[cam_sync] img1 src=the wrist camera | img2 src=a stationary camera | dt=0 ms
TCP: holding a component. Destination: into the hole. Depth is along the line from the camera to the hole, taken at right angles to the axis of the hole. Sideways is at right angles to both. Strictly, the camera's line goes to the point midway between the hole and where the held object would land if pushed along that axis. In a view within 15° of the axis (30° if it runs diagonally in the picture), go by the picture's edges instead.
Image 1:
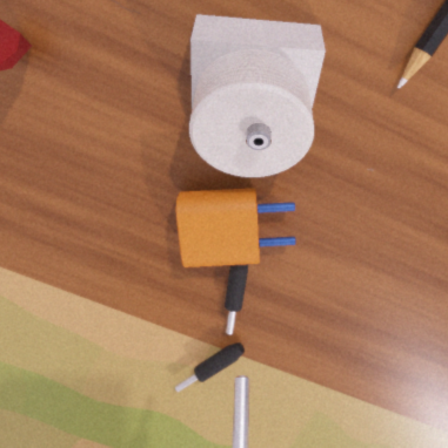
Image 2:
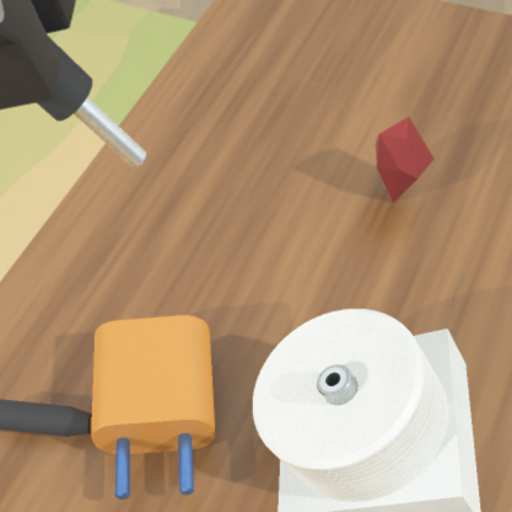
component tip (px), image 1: (242, 376)
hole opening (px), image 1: (258, 141)
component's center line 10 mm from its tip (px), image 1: (241, 420)
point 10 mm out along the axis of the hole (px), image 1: (258, 159)
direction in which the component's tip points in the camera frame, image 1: [0.02, -0.81, 0.59]
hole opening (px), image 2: (333, 379)
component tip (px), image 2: (140, 160)
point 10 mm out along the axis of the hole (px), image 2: (318, 360)
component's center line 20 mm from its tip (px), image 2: (65, 91)
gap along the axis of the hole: 85 mm
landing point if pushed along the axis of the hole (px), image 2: (313, 374)
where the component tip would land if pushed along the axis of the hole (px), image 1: (249, 151)

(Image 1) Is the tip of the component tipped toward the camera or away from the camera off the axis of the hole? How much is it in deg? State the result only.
toward, 8°

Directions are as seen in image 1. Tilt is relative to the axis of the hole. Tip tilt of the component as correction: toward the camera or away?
As correction, the tip should be tilted 8° away from the camera.

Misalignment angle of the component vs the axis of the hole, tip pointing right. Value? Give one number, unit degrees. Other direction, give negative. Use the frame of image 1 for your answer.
0

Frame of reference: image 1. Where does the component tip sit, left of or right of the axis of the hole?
left

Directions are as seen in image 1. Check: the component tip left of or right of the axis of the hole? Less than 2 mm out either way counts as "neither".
left

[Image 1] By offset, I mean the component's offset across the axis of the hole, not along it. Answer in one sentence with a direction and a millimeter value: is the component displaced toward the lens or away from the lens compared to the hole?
It is displaced 5 mm away from the lens.

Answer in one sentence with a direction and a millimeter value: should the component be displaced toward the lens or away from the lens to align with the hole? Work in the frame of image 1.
It should be displaced 5 mm toward the lens.

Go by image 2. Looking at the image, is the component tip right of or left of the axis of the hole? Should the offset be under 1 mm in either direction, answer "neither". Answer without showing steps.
left

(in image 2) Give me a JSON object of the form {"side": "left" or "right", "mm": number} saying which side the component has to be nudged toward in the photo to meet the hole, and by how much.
{"side": "right", "mm": 3}

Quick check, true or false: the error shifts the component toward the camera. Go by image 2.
False

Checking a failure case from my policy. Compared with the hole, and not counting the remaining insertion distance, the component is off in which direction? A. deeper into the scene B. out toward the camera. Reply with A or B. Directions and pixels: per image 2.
A
